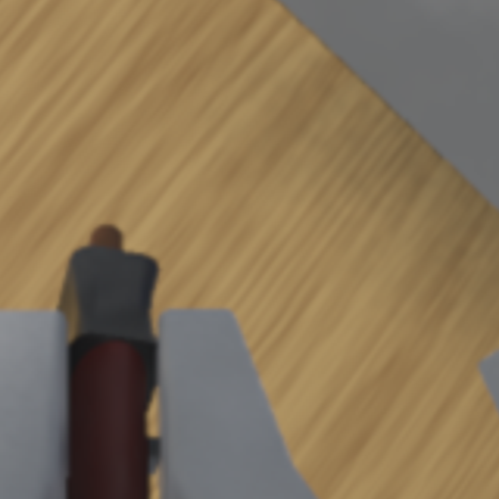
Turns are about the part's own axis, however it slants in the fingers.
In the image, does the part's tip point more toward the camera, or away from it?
Away
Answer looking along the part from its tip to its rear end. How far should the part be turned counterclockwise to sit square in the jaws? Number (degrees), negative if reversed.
-12.6
